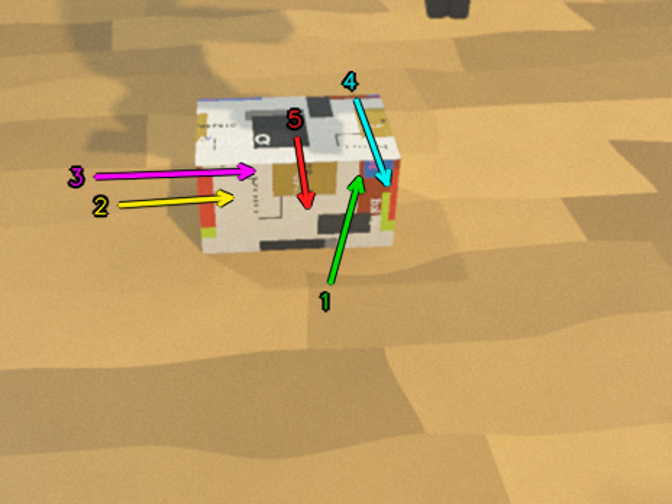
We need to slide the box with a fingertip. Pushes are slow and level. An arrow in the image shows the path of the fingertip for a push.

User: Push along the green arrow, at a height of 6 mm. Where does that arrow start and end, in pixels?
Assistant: From (330, 282) to (359, 178)

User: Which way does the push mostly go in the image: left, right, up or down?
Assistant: up

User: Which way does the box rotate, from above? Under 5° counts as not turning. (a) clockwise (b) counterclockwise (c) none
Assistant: b
